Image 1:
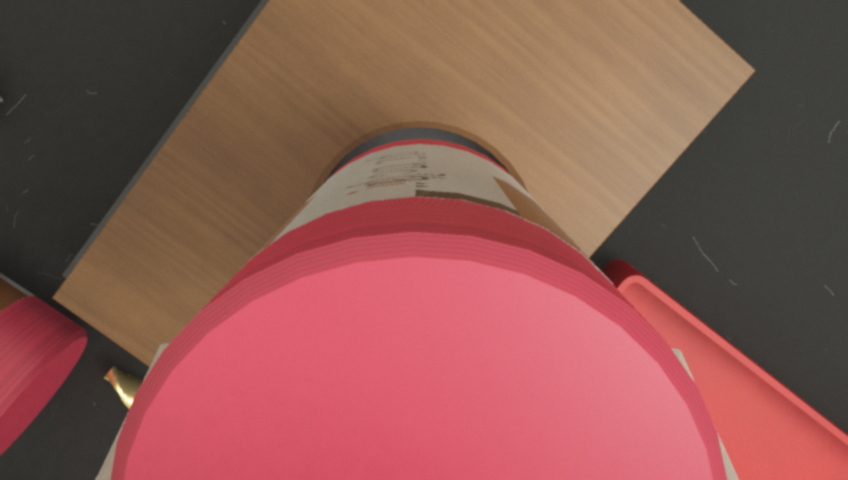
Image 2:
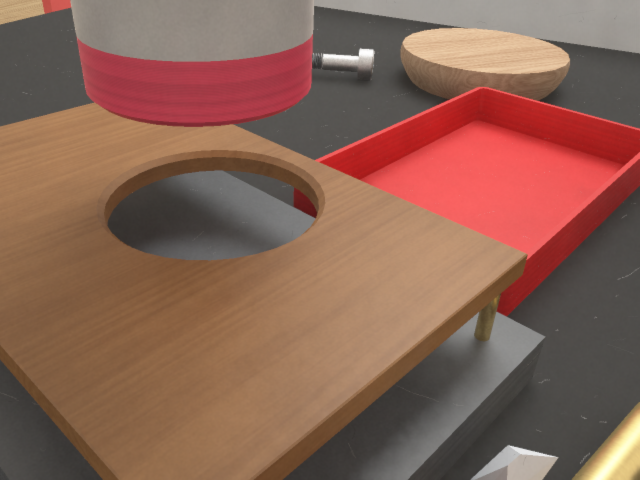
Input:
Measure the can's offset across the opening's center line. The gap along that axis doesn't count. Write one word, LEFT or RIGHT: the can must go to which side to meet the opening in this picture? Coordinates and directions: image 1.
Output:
LEFT
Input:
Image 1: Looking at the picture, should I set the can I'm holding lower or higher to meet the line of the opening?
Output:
lower
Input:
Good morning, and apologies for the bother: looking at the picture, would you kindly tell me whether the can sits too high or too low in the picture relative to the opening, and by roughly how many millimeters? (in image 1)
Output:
Too high, by 2 mm
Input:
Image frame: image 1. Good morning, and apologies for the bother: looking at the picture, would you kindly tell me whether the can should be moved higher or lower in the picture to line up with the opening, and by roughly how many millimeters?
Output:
Lower, by 2 mm
